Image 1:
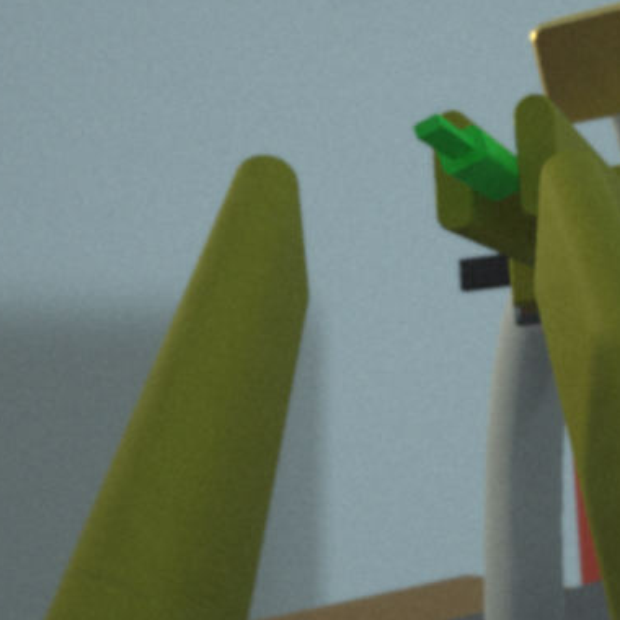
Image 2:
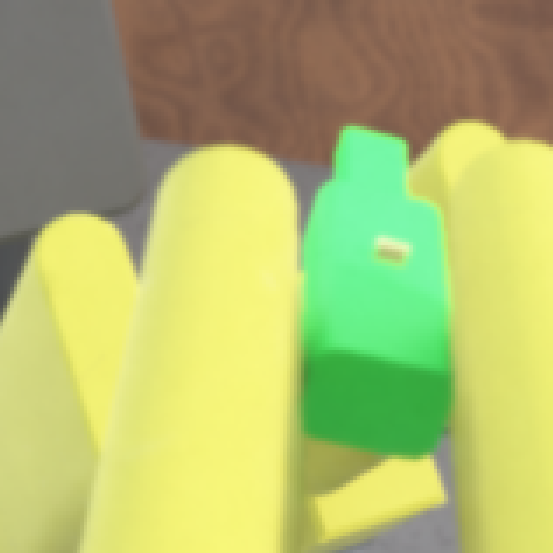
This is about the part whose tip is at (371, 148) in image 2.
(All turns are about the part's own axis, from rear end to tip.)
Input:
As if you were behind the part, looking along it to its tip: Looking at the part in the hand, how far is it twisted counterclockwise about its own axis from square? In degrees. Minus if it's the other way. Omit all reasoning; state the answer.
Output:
-17

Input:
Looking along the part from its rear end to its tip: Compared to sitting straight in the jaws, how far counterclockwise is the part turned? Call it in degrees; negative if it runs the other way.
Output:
-17

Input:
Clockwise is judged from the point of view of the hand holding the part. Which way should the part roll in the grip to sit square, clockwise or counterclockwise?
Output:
counterclockwise

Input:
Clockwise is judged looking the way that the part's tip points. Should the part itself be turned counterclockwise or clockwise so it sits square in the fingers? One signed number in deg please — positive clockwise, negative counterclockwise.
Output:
-17
